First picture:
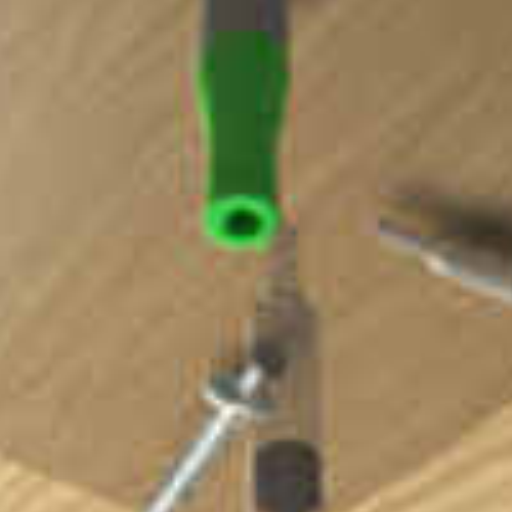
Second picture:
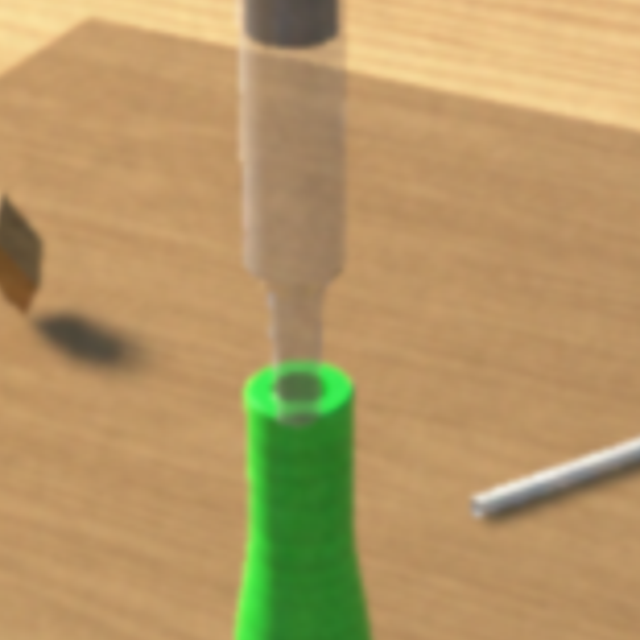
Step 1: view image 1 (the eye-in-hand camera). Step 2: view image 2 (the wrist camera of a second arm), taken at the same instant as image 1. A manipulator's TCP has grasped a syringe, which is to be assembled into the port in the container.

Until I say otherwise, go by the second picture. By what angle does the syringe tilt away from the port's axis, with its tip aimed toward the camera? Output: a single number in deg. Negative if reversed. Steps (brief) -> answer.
Tip at x=297, y=414
30 mm back along its center line: x=293, y=149
If it were straight, that would be at x=293, y=149
The difference has a component of 0.0 px away from the camera
At about 4.68 px/mm, that's 0.0 / 4.68 = 0.0 mm
Its tail end leans asin(0.0 / 30) = 0° that way
Answer: 0

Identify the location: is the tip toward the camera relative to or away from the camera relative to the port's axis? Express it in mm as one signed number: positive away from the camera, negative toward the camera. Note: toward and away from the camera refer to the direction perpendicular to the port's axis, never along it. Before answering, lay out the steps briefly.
The second picture: tip at x=297, y=414, port at x=300, y=387
The first picture: tip at x=281, y=232, port at x=242, y=223
Let g be the gap along the axis, d the offset away from the second picture's camera, and s the offset to the right in the second picture
s ≈ -0.3 mm
In the second picture it looks -2.8 mm out along the axis: 0.84 g + 0.54 d = -2.8
In the first picture it looks 5.8 mm across the axis (right is positive): -0.99 d + 0.17 s = 5.8
Solving: g = 0.5 mm, d = -5.9 mm
Answer: -5.9

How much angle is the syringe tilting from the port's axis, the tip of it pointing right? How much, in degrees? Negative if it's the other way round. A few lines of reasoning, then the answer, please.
Tip at x=297, y=414
30 mm back along its center line: x=293, y=149
If it were straight, that would be at x=293, y=149
The difference has a component of 0.0 px right
At about 10.57 px/mm, that's 0.0 / 10.57 = 0.0 mm
Its tail end leans asin(0.0 / 30) = 0° that way
Answer: 0
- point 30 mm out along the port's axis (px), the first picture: x=241, y=377
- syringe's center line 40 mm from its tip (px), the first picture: x=286, y=446
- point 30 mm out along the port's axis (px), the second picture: x=296, y=126
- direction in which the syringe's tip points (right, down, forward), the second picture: [0.00, 0.84, 0.54]
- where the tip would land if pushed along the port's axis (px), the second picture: x=298, y=418
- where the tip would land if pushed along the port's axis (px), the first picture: x=281, y=230
